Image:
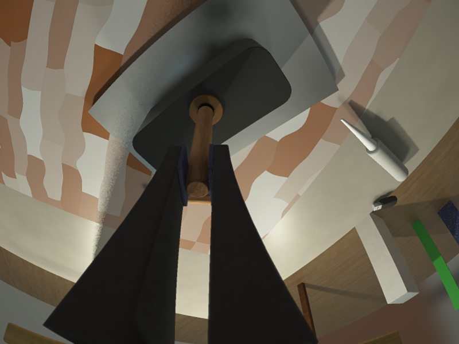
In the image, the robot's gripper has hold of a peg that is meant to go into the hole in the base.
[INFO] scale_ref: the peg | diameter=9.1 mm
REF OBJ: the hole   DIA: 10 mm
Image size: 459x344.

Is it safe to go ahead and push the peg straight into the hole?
Yes. It's lined up and straight, so push it straight in.
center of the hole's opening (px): [205, 111]
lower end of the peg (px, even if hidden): [205, 112]
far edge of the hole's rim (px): [205, 118]
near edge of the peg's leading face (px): [206, 106]
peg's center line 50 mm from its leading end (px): [200, 158]
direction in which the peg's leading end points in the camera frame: [-0.04, -0.60, 0.80]
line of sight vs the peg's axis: 23 degrees
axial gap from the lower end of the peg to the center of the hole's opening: 1 mm
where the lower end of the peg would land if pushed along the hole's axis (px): [205, 111]
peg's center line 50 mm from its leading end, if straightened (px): [200, 159]
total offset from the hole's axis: 0 mm
